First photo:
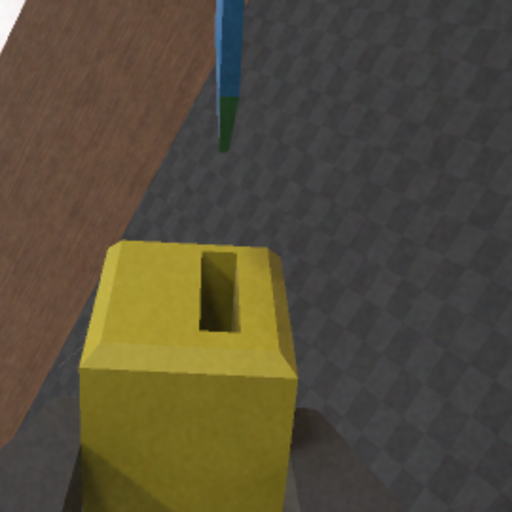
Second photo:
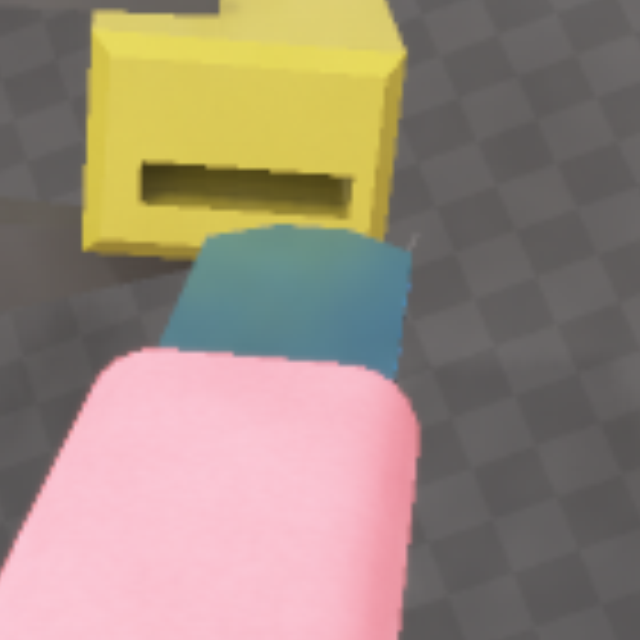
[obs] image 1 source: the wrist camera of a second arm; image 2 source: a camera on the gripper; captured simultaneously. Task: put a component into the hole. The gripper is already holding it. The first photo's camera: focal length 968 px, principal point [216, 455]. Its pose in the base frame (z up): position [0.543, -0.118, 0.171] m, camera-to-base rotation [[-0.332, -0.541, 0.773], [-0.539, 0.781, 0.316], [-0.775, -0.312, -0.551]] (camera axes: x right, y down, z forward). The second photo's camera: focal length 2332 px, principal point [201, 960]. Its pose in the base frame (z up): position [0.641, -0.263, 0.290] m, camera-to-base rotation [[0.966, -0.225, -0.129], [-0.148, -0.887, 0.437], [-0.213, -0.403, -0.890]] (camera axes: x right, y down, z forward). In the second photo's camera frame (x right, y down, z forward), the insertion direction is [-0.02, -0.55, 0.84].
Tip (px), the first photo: [223, 139]
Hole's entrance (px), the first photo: [219, 288]
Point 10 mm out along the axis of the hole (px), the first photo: [225, 197]
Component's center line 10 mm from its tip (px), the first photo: [227, 40]
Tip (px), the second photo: [315, 231]
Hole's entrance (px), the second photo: [245, 190]
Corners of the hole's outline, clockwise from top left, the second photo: [140, 160], [353, 176], [349, 219], [138, 203]
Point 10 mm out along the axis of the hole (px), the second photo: [249, 219]
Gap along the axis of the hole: 14.1 mm
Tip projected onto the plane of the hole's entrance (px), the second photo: [306, 190]
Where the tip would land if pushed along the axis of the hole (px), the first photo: [215, 266]
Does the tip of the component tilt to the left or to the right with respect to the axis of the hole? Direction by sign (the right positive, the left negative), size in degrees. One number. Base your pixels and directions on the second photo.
7
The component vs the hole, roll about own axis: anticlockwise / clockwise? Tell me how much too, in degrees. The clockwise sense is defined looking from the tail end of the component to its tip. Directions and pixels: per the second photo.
2 degrees anticlockwise
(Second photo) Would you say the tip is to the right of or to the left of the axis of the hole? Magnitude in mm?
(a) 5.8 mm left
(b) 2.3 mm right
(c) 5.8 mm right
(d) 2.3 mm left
c
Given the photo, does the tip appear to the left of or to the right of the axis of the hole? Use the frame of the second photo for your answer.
Right
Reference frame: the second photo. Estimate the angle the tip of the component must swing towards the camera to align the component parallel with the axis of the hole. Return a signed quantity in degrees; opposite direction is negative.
3
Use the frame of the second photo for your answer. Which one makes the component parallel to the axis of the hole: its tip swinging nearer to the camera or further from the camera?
Nearer
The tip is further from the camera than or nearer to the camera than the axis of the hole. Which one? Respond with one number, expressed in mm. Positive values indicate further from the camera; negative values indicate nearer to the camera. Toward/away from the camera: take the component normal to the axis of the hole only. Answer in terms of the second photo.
1.0
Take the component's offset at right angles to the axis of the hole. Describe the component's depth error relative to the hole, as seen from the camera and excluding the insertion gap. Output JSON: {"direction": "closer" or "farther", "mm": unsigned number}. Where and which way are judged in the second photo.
{"direction": "farther", "mm": 1.0}
